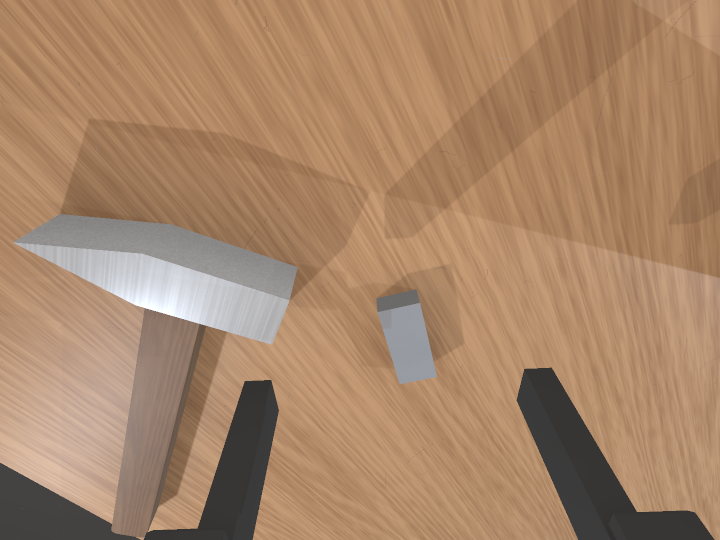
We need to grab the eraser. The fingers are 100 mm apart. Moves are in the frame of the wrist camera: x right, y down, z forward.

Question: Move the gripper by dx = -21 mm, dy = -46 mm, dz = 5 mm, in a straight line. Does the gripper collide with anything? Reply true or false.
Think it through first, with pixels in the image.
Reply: Path of the gripper's tip: (396, 389) to (346, 277)
Height above the table: 43 mm to 15 mm
After 33 mm, a finger hits the hammer at (222, 329).
Answer: true
